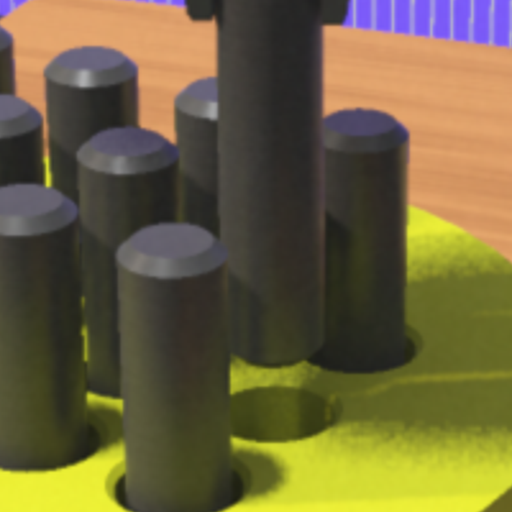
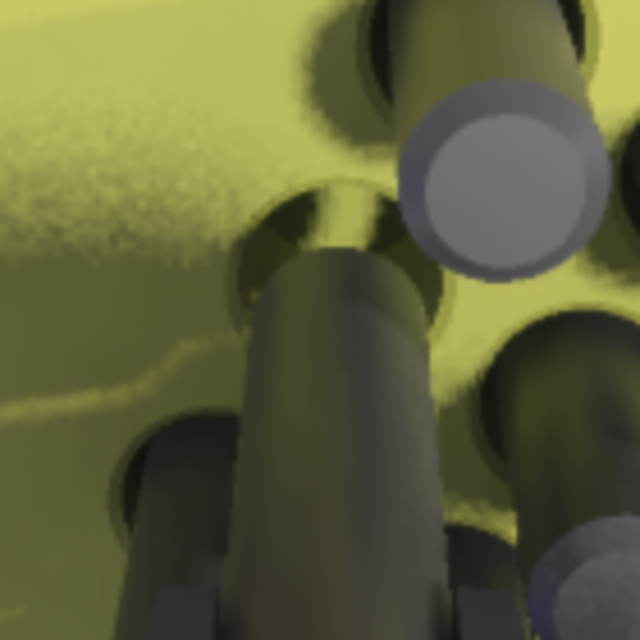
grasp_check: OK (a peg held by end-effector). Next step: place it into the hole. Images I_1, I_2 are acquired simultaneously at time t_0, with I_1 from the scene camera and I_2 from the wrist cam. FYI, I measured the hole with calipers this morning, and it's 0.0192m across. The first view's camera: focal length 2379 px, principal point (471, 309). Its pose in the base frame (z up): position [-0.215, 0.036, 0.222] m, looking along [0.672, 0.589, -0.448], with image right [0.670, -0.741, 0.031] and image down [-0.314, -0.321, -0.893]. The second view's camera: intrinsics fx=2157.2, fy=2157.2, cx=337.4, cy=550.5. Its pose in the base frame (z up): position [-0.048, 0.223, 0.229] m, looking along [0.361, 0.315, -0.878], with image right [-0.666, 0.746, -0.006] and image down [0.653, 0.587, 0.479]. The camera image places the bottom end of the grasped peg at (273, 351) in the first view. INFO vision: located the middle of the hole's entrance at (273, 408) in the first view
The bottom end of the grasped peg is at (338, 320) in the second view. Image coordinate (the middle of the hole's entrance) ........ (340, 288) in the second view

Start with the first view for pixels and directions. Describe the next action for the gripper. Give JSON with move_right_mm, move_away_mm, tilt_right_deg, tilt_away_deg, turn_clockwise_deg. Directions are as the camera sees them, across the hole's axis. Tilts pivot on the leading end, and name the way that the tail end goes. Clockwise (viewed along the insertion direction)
{"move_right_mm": 0.0, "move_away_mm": 1.2, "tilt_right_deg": 0, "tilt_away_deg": -1, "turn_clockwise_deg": 0}
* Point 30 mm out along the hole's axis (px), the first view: (272, 233)
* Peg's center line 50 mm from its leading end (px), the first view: (270, 41)
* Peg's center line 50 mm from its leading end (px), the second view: (336, 610)
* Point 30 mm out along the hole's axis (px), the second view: (338, 426)
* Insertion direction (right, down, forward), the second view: [0.01, -0.48, 0.88]
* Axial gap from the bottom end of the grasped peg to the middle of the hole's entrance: 11 mm
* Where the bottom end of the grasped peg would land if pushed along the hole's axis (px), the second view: (339, 276)
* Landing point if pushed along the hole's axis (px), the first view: (273, 412)
